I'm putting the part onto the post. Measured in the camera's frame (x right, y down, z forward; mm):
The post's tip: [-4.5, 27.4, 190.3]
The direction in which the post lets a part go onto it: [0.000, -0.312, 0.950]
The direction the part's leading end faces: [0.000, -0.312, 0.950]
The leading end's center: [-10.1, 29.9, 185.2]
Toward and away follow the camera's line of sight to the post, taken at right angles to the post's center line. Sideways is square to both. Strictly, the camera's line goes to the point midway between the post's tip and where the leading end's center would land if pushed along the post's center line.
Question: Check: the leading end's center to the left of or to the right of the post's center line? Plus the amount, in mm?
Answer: Left, 5 mm
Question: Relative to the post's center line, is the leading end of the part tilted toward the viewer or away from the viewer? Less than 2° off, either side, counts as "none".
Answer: none
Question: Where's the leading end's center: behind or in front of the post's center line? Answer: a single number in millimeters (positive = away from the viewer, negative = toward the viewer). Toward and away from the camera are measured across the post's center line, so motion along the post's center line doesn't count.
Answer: 1
